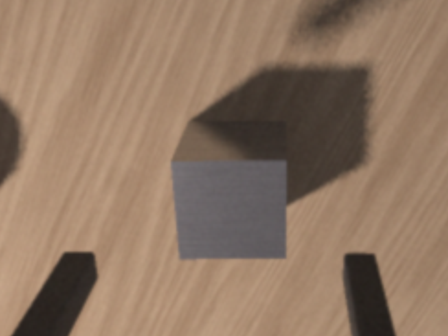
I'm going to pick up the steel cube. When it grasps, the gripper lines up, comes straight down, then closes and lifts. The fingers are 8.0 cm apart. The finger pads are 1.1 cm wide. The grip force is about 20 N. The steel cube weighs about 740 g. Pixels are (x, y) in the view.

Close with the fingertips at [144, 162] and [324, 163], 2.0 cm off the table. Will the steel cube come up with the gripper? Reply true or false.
true
